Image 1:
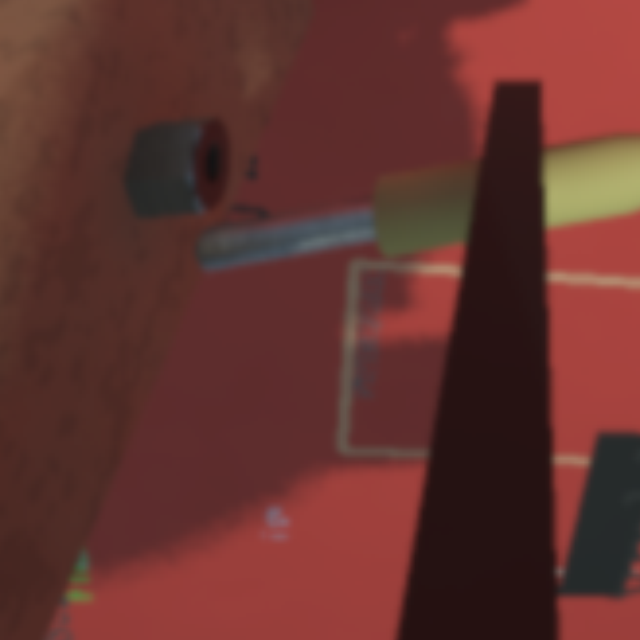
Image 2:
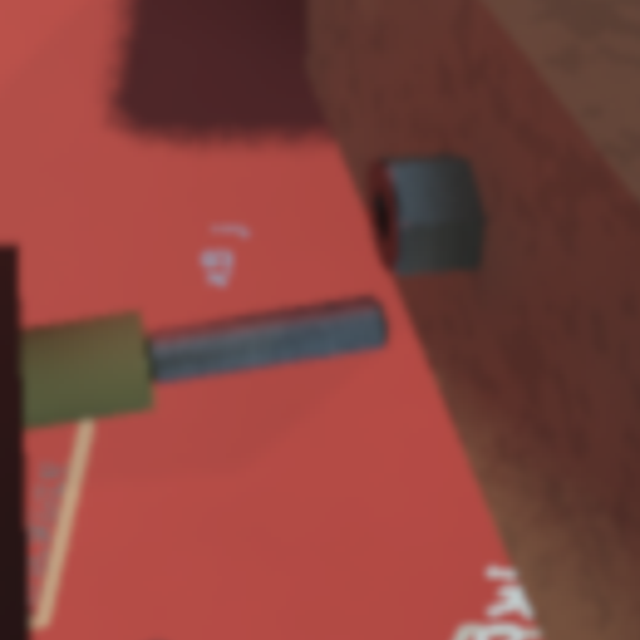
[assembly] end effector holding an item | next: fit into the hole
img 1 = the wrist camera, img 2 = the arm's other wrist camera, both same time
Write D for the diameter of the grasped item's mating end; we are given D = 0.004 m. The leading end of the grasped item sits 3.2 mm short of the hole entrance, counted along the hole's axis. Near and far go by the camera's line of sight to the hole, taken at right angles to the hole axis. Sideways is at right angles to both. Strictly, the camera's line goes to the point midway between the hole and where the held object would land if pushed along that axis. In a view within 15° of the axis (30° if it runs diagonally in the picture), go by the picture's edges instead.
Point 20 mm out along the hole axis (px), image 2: (146, 232)
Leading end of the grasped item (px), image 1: (202, 249)
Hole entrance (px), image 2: (382, 215)
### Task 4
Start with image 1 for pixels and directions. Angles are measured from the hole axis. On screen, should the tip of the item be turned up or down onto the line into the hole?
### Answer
up
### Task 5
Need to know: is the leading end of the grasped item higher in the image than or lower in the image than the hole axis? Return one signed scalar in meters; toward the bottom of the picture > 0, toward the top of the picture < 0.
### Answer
0.008
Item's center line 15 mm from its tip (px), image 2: (186, 352)
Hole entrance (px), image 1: (212, 163)
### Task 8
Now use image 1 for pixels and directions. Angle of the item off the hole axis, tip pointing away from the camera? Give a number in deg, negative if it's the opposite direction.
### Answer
5
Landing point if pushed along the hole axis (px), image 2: (426, 317)
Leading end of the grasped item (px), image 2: (384, 320)
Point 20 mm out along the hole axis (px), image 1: (397, 148)
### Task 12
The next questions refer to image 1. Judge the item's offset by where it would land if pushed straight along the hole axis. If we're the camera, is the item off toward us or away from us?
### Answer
toward us
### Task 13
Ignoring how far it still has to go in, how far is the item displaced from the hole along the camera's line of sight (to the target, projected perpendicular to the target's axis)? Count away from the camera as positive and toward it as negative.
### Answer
-8 mm
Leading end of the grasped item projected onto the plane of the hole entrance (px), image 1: (169, 252)
